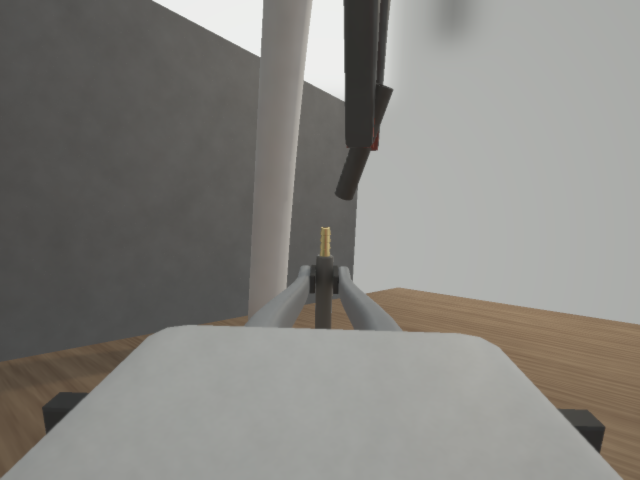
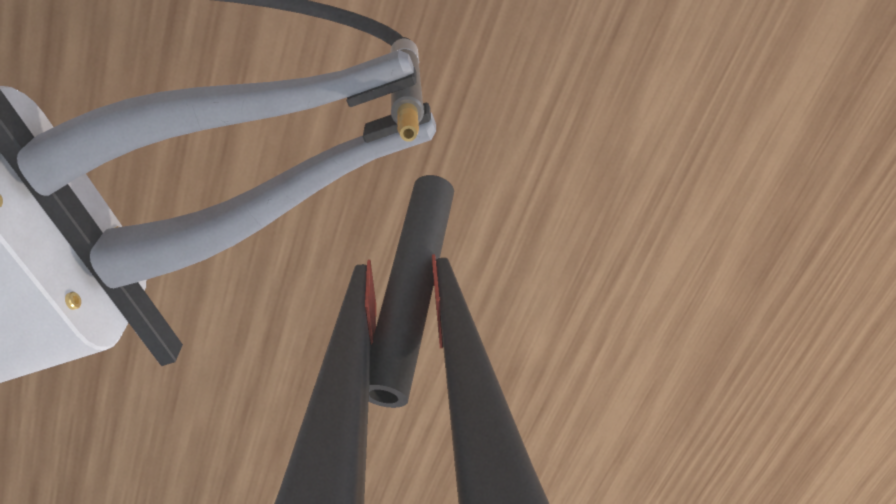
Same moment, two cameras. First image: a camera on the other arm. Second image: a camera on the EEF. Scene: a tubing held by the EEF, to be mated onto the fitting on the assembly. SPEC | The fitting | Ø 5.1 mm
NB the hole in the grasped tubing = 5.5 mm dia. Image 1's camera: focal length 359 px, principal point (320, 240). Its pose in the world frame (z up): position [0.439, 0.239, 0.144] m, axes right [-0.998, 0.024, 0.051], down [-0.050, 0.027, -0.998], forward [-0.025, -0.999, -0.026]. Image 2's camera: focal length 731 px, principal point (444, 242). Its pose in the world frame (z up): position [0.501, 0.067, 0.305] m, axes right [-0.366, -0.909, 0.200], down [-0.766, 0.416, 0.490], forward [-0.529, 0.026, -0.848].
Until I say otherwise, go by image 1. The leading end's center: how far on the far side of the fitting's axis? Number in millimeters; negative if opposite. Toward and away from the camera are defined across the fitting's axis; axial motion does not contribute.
3

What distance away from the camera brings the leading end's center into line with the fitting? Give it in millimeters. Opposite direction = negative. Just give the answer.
-3

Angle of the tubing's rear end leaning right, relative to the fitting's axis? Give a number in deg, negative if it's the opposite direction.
16.2

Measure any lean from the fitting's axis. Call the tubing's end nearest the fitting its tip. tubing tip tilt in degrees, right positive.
-16.2
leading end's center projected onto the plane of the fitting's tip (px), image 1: (342, 227)

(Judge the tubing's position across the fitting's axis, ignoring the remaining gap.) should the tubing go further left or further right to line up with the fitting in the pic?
further left
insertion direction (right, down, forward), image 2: [-0.06, -0.52, 0.85]
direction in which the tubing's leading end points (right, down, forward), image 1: [-0.29, 0.83, 0.49]
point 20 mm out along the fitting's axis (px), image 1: (326, 185)

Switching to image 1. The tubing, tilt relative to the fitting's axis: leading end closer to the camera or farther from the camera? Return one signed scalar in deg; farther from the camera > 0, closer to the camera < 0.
20.4

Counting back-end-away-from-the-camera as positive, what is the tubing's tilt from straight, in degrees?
-20.4 degrees
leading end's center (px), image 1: (343, 196)
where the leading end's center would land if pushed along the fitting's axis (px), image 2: (431, 159)
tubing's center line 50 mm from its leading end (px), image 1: (382, 87)
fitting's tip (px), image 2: (408, 133)
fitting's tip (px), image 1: (325, 227)
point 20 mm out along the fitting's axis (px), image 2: (410, 170)
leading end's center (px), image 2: (434, 188)
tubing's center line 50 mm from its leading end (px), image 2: (384, 393)
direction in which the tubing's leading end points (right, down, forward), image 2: [0.17, -0.79, 0.59]
